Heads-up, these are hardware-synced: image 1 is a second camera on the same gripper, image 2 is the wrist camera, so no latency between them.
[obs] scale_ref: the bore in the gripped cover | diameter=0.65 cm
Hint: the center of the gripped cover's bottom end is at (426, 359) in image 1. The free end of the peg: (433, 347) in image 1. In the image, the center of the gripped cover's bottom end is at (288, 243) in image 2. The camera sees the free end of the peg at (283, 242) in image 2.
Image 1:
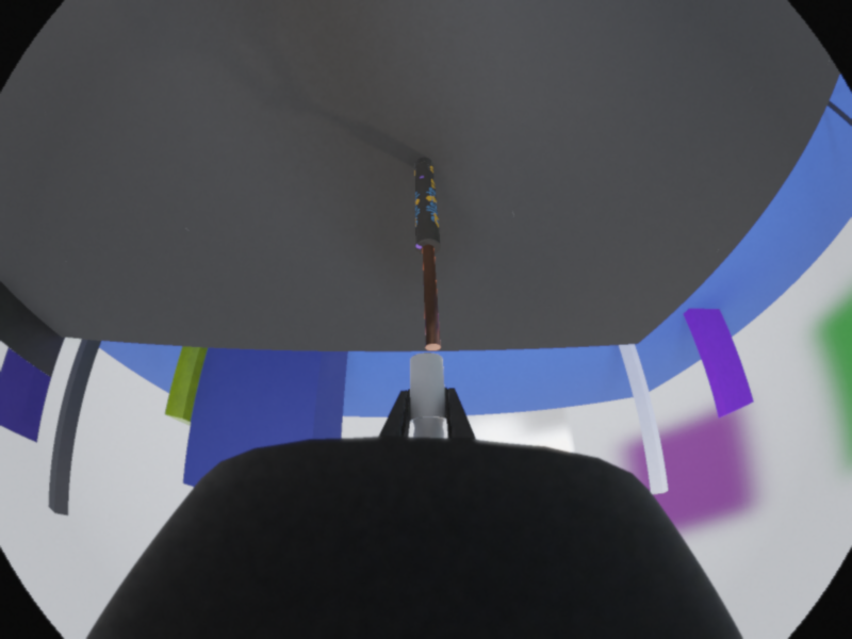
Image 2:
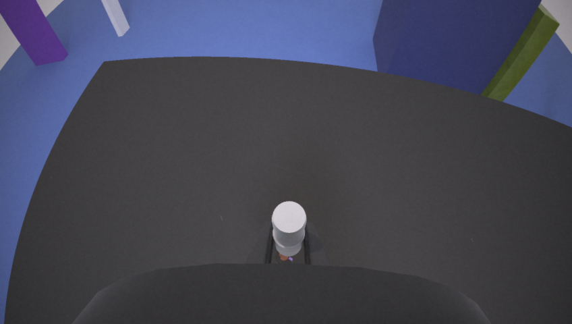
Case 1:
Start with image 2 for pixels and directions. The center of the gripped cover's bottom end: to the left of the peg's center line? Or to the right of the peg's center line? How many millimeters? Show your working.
Leading end at (288, 243), peg at (283, 242)
Gap along the axis ≈ 5.7 mm
Pushed straight on, it lands at (288, 245)
Its miss has a component of 5.4 px to the right
Scale that way ≈ 1.96 px/mm
Offset = 5.4 / 1.96 = 2.8 mm
Final answer: right, 2.8 mm
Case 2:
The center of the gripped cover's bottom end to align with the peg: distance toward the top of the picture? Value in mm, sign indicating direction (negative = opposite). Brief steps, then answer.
Leading end at (288, 243), peg at (283, 242)
Gap along the axis ≈ 5.7 mm
Pushed straight on, it lands at (288, 245)
Its miss has a component of 2.8 px toward the bottom of the picture
Scale that way ≈ 1.9 px/mm
Offset = 2.8 / 1.9 = 1.5 mm
Final answer: 1.5
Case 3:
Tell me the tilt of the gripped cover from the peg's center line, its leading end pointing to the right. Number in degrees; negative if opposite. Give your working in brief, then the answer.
Leading end at (288, 243)
30 mm back along its center line: (288, 229)
If it were straight, that would be at (288, 229)
The difference has a component of 0.0 px to the right
At about 2.64 px/mm, that's 0.0 / 2.64 = 0.0 mm
Its tail end leans asin(0.0 / 30) = 0° that way
Final answer: 0
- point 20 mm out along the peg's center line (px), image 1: (435, 394)
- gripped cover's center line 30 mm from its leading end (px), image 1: (428, 435)
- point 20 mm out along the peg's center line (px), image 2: (282, 234)
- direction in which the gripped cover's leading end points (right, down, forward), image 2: [0.00, 0.47, 0.88]
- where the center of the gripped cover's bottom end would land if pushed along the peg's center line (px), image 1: (425, 346)
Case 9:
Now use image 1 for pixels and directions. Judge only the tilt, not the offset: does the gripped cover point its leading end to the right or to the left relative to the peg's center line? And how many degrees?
0 degrees
